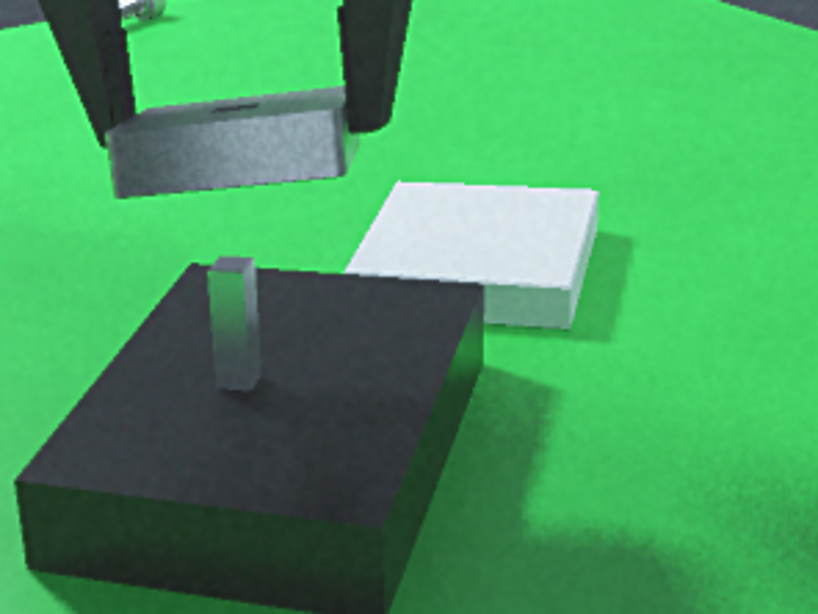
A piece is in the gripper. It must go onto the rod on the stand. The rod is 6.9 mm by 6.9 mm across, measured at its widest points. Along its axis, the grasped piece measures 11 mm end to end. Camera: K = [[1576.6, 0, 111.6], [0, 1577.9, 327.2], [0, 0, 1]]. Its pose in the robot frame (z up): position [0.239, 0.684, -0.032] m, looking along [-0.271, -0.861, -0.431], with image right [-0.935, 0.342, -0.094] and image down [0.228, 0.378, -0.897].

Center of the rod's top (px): [231, 262]
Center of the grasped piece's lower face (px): [242, 170]
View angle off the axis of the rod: 66°
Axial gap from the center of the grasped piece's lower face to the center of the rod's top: 17 mm
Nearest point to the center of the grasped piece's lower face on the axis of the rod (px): [225, 176]
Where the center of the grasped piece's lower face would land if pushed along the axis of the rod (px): [247, 256]
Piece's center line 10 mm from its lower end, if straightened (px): [239, 118]
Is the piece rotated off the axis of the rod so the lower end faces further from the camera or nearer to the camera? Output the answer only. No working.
Nearer
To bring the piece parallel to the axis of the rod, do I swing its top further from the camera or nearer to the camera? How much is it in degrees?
Nearer, 12°
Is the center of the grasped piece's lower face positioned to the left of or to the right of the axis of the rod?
Right
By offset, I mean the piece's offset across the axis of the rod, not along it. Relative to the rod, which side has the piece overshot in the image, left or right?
Right
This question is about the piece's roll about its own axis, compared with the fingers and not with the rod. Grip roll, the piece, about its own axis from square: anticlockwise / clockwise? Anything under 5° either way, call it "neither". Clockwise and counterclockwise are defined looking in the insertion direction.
Anticlockwise
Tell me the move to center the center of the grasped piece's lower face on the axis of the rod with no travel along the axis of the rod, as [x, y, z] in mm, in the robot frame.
[3.9, 1.0, 0.0]
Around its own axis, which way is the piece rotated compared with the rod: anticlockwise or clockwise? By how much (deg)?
Anticlockwise, 11°
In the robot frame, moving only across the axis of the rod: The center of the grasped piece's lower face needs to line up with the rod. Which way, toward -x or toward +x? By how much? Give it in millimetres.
+x, 4 mm
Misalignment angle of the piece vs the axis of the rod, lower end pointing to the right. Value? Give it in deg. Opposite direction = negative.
+3
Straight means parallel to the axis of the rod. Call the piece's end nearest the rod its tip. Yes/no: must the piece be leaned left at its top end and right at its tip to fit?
no
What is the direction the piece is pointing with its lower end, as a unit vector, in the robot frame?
[0.04, 0.22, -0.98]
